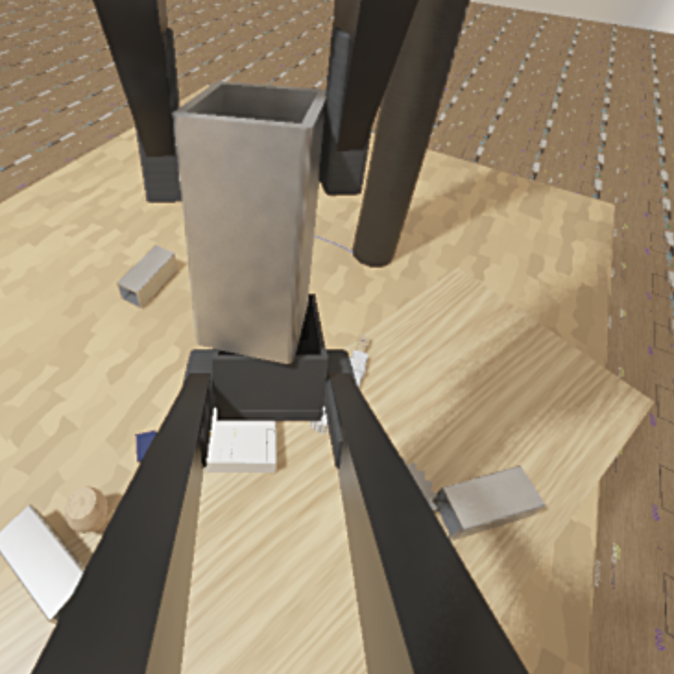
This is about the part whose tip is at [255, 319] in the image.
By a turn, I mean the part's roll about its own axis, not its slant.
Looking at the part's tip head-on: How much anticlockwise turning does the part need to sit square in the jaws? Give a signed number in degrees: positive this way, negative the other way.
-20
